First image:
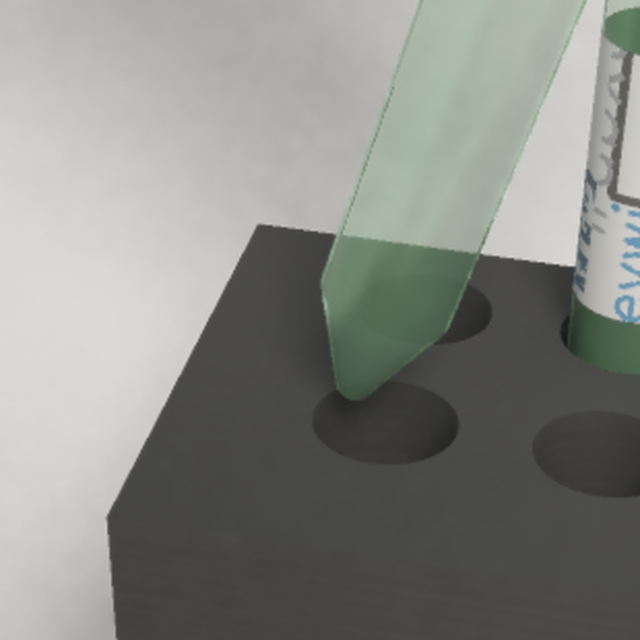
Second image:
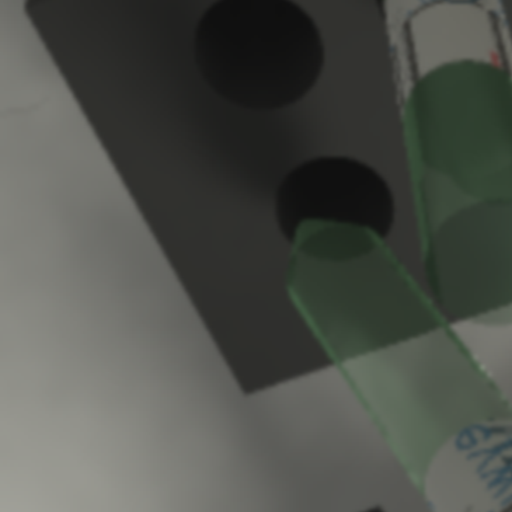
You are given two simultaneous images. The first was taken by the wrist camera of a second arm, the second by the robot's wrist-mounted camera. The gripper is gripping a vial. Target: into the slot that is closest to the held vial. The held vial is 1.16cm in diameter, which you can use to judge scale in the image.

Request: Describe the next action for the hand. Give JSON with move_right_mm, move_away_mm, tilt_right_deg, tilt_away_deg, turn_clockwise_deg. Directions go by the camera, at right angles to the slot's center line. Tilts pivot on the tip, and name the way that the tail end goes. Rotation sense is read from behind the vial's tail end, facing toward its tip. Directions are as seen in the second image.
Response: {"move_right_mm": 3.0, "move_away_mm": -1.0, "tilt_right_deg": -17, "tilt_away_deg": 2, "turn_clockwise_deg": 0}
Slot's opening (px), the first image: [385, 421]
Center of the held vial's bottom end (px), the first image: [352, 389]
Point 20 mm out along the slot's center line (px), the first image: [393, 222]
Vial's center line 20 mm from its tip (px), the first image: [421, 210]
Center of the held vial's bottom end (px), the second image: [309, 231]
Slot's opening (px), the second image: [335, 209]
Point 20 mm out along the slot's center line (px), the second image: [342, 303]
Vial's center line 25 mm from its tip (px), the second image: [386, 337]
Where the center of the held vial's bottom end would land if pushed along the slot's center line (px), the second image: [308, 218]
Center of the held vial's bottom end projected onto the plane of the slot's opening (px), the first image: [351, 416]
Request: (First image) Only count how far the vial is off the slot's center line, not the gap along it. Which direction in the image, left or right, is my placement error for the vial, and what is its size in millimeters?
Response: Left, 3 mm
